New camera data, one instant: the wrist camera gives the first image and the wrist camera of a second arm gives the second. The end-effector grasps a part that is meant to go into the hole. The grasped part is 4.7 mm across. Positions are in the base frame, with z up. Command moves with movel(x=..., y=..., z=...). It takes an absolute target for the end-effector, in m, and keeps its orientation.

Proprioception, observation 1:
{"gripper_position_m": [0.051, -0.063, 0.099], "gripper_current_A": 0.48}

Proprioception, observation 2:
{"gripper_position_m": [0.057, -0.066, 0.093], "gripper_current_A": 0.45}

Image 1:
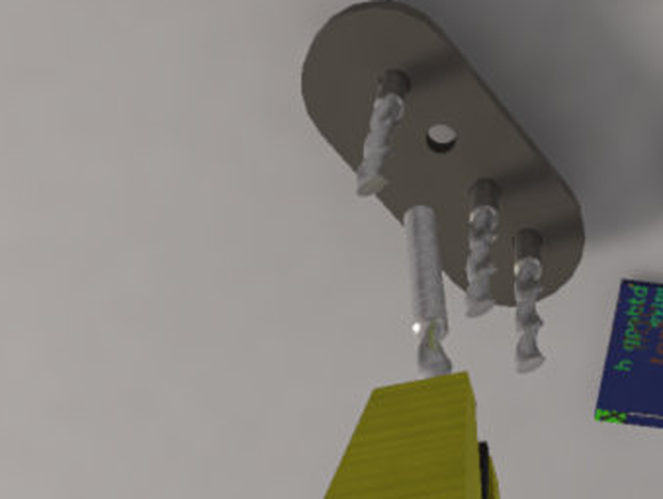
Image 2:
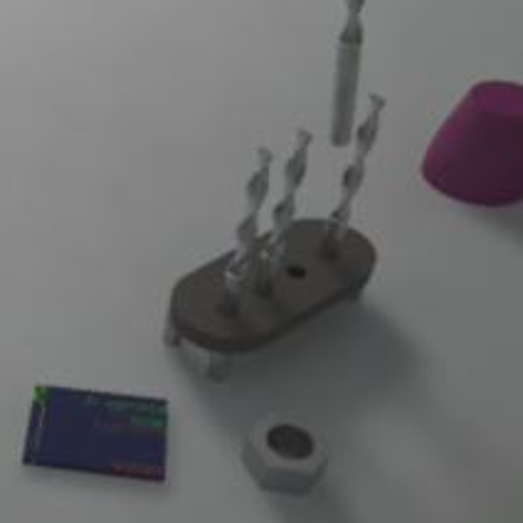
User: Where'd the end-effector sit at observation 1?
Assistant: [0.051, -0.063, 0.099]
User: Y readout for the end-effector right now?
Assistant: -0.066 m
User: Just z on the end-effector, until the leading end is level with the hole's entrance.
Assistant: movel(x=0.057, y=-0.066, z=0.056)
